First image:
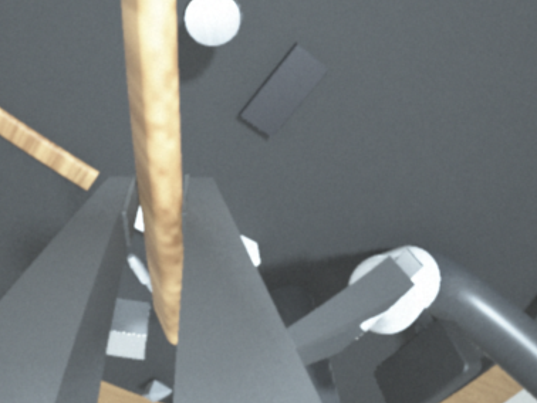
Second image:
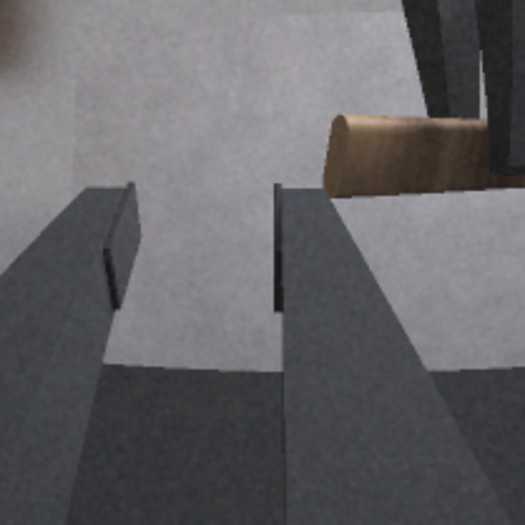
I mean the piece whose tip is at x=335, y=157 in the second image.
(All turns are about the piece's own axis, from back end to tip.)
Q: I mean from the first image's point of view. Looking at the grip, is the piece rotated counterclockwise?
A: yes
